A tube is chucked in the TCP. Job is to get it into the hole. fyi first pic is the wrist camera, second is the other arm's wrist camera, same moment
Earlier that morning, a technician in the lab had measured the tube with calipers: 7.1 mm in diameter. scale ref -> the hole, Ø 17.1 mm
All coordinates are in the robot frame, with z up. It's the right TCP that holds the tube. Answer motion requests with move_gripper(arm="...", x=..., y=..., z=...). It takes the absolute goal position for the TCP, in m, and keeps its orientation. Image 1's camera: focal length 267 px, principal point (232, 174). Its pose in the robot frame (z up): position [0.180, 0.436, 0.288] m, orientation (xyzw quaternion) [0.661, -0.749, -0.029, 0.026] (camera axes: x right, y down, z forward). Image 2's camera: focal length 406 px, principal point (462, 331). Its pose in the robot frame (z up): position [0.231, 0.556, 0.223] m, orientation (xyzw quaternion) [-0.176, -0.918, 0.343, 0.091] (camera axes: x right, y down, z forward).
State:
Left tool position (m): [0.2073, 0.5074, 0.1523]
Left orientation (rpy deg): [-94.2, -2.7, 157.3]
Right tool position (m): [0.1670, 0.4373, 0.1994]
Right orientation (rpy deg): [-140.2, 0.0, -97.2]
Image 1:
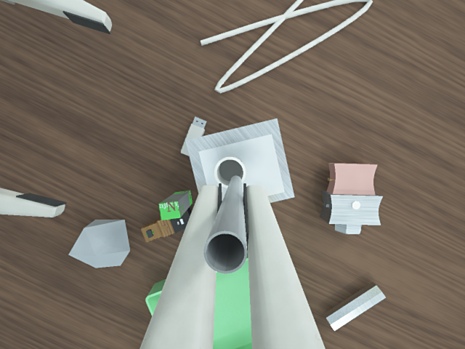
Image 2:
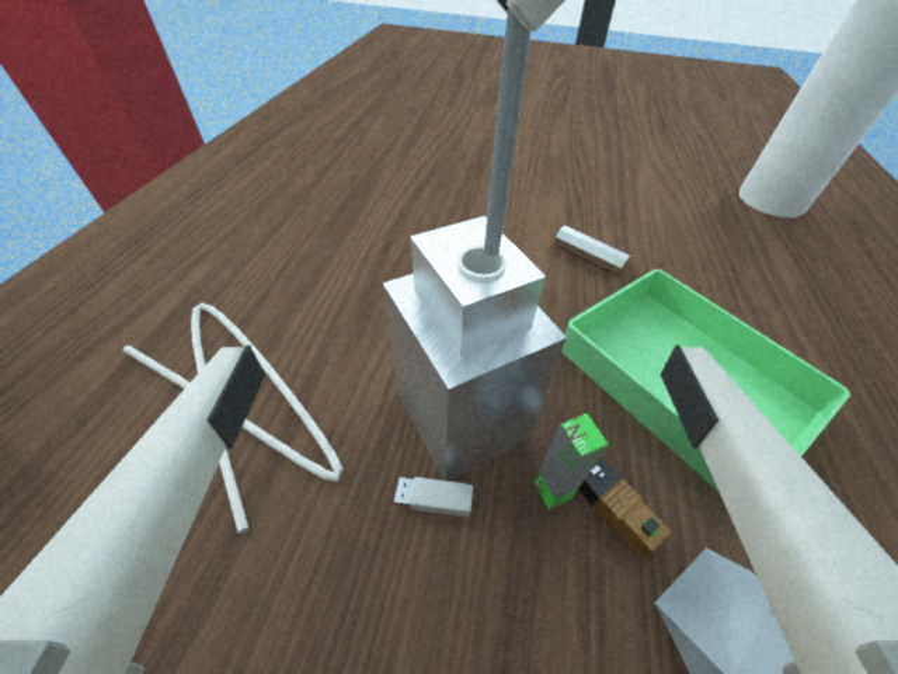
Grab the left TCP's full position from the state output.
[0.2073, 0.5074, 0.1523]
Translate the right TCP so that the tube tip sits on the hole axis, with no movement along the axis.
move_gripper(arm="right", x=0.1727, y=0.4404, z=0.1994)
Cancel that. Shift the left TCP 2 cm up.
move_gripper(arm="left", x=0.2073, y=0.5074, z=0.1723)
